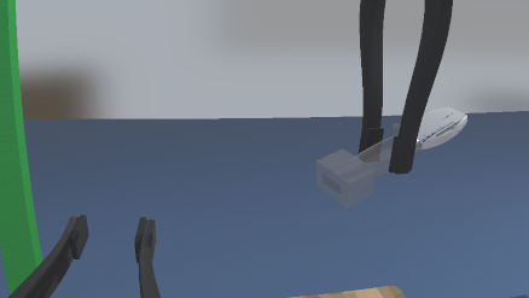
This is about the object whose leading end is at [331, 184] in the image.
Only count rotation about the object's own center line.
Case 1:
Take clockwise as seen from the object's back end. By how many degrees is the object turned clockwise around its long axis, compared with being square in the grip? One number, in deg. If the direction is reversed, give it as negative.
-13

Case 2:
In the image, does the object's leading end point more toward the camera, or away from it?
Toward
